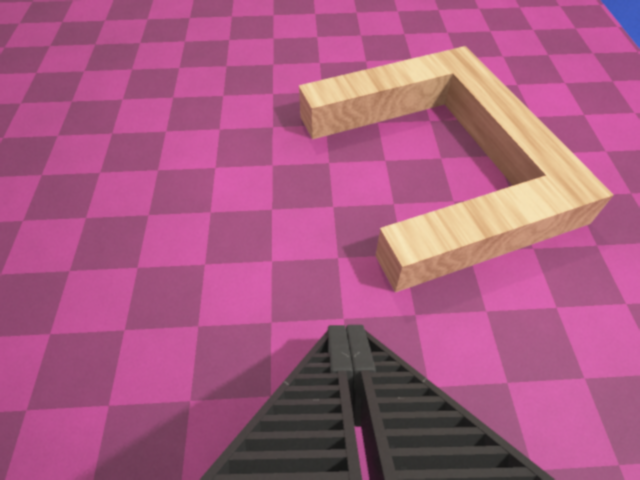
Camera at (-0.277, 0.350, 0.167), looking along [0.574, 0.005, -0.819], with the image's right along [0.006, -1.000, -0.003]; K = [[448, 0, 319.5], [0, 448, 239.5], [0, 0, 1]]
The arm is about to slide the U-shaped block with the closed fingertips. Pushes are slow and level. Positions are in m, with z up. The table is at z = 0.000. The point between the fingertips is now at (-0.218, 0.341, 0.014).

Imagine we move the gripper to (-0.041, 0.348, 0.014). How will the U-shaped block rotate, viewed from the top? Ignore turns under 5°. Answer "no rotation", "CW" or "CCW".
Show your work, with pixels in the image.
The push goes from (345, 349) to (325, 58).
In the image, it goes mostly up.
The center of mass is at (456, 144). Projected to the push's height, it's at (457, 139).
The push's line passes left of the center of mass.
Pushing up, left of the center of mass, turns it clockwise.
Answer: CW

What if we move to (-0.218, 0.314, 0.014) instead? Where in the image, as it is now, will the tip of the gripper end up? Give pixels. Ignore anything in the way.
(420, 349)

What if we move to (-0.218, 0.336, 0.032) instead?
(363, 327)

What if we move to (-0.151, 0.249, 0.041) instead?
(579, 161)

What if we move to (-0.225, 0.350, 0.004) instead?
(320, 376)

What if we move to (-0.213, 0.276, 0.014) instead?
(524, 337)
